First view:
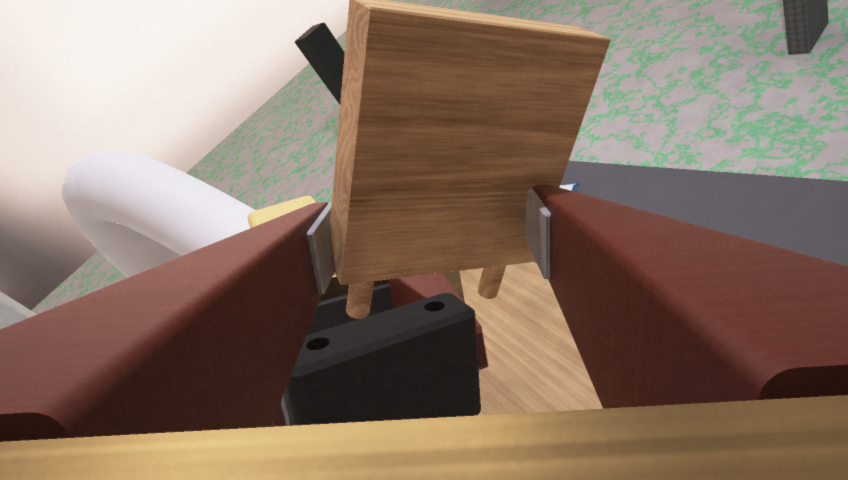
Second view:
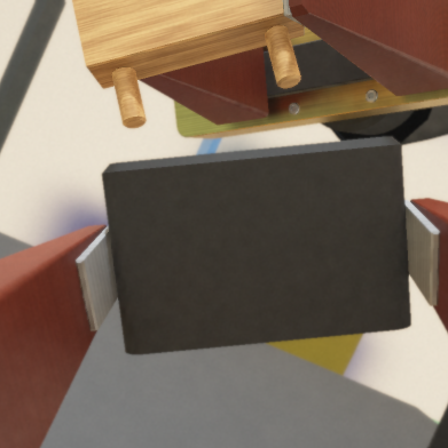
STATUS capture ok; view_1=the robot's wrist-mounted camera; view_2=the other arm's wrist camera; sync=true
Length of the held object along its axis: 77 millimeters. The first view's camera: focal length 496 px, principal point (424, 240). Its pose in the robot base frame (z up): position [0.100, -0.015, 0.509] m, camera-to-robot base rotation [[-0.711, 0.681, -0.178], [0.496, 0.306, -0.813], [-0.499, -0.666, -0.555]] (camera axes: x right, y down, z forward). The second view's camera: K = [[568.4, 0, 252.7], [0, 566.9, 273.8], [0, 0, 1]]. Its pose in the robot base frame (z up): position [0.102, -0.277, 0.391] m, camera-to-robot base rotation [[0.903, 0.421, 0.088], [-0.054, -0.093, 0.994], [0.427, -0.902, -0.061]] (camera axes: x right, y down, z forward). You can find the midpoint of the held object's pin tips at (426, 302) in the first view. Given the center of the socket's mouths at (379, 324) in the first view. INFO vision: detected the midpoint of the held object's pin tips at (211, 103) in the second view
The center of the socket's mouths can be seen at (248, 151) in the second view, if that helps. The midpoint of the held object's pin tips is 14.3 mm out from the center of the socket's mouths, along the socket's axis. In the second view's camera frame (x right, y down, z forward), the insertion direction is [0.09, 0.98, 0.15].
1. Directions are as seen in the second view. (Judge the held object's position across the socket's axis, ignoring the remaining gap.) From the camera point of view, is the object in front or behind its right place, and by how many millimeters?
Behind, 21.4 mm

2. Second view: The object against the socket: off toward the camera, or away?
away

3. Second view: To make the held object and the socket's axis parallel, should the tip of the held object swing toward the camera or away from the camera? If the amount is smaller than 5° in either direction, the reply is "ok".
Away

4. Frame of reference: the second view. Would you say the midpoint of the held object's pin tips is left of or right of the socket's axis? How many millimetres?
7.5 mm left

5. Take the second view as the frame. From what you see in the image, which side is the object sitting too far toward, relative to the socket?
The left

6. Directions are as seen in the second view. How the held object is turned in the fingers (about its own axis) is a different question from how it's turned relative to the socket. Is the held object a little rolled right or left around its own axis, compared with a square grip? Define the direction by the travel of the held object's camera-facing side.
Right

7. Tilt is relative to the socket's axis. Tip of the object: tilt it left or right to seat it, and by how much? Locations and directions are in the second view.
Left by 8°

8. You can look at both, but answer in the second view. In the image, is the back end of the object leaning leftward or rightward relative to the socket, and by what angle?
Leftward, 8°

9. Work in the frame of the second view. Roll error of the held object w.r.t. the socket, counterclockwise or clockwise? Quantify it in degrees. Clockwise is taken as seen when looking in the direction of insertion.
2° clockwise

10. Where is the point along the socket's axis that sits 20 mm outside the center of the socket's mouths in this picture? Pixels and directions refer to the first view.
(371, 268)

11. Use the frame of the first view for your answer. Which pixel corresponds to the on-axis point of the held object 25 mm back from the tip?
(442, 228)

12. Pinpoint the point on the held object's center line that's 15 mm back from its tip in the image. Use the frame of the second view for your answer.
(199, 51)

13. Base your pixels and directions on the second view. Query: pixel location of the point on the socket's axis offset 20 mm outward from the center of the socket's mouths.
(239, 59)

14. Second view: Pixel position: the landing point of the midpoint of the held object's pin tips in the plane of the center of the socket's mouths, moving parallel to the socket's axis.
(217, 159)

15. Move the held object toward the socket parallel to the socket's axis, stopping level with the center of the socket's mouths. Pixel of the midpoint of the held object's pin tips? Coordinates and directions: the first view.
(430, 345)

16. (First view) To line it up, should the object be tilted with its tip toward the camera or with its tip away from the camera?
Tilt it 13° with its tip toward the camera.

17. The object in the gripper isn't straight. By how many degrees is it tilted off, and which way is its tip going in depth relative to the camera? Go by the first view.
13°, tip away from the camera
